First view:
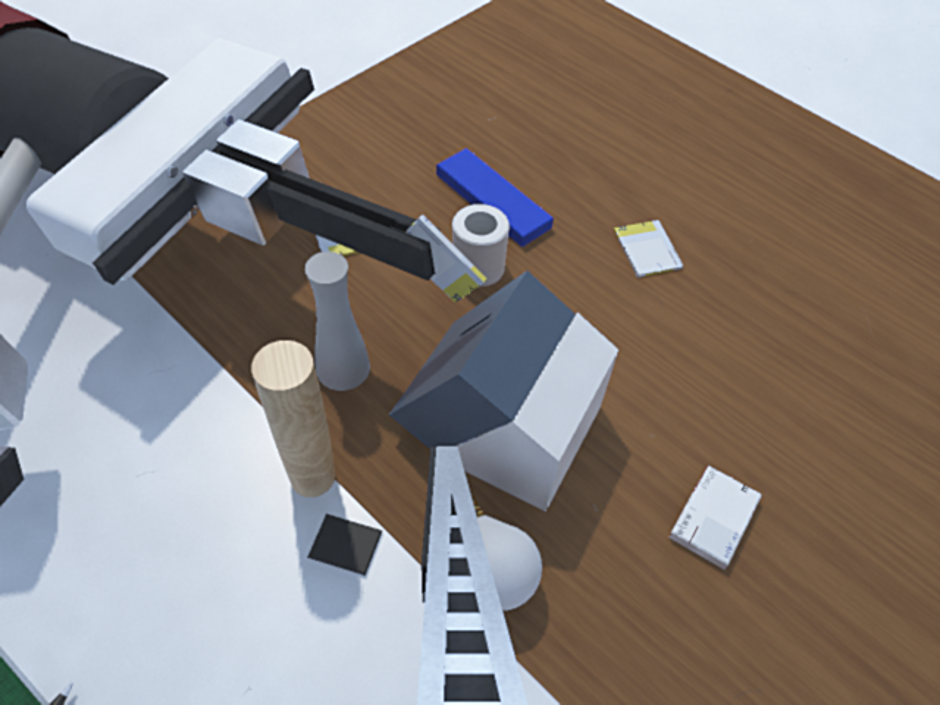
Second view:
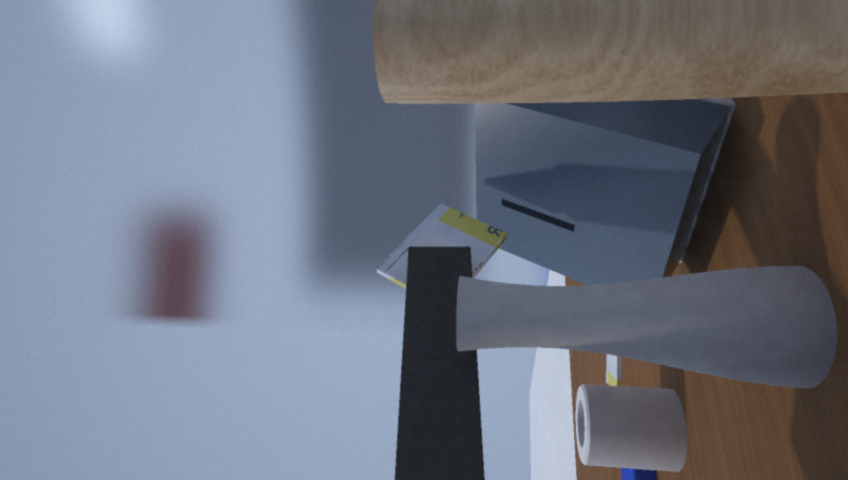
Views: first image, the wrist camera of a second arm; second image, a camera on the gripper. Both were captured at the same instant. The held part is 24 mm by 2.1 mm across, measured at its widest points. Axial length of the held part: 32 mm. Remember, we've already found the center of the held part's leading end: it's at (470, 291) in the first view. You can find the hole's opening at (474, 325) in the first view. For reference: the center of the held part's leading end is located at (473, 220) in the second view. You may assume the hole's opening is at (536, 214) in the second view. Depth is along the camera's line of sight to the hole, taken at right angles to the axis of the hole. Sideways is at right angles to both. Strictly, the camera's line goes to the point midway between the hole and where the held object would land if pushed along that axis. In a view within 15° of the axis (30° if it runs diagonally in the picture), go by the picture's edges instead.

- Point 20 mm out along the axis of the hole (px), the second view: (502, 252)
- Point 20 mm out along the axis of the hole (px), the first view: (435, 292)
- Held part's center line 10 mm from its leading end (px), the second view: (454, 240)
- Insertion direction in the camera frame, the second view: [0.60, -0.56, 0.57]
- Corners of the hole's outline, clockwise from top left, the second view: (501, 198), (575, 224), (574, 232), (501, 205)
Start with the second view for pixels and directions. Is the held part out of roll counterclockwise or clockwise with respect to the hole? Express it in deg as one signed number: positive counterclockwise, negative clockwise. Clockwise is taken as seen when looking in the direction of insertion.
-4
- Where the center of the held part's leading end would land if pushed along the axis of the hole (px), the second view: (493, 199)
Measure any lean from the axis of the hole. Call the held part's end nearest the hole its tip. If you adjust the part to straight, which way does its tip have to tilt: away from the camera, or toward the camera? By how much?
Away from the camera, 3 degrees
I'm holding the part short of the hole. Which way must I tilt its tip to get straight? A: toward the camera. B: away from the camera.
B
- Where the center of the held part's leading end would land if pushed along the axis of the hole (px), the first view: (494, 312)
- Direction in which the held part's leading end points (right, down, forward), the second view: [0.59, -0.61, 0.52]
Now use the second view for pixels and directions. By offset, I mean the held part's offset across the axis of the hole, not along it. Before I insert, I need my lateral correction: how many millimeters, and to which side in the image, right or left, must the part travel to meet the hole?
13 mm, right
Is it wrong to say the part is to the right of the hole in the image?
Yes
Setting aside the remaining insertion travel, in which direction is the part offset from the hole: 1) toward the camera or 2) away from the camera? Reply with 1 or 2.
2
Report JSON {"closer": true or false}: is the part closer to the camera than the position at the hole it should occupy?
{"closer": false}
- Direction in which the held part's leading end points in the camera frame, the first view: [0.71, 0.69, 0.16]
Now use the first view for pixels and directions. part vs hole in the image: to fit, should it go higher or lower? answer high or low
low
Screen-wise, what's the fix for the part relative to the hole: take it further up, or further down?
Take it further down on the screen.
